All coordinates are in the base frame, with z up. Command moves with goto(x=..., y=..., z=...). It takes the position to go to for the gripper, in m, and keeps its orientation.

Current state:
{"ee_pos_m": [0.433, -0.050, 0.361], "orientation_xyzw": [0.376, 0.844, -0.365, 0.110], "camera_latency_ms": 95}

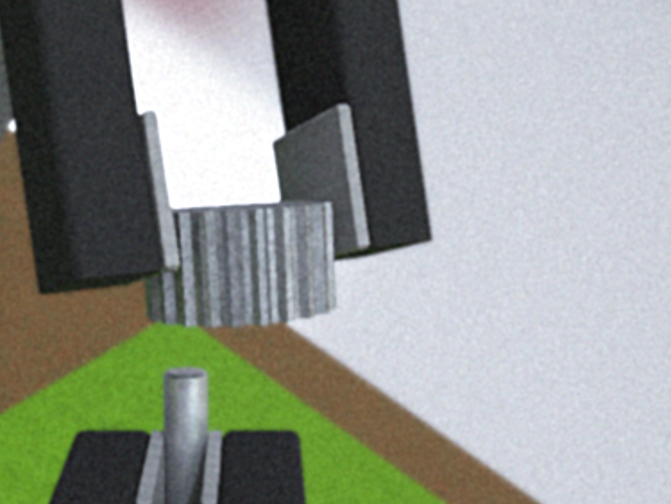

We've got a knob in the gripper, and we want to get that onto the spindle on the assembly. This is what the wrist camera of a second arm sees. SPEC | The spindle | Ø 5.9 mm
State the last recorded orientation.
[0.376, 0.844, -0.365, 0.110]

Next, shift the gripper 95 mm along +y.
goto(x=0.433, y=0.045, z=0.361)
